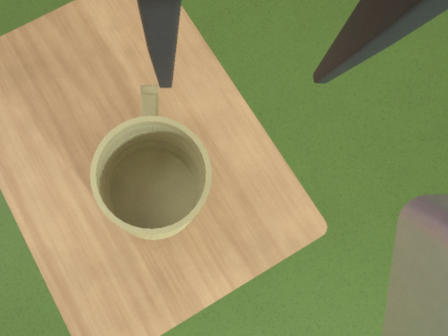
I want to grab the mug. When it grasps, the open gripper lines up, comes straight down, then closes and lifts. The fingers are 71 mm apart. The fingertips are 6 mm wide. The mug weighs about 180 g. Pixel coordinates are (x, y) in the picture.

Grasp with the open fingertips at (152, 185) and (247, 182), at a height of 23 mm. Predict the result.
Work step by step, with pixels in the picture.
Way in: clear.
The fingers overlap it by 52 mm from their tips.
Width at the pads: 3 mm
Once gripped, the pads press on it about 10° from head-on.
Weight: about 180 g
Center of mass: (152, 177), 35 mm horizontally from the middle of where it's gripped
The pads can hold that.
Answer: It's held firmly, and lifts cleanly.
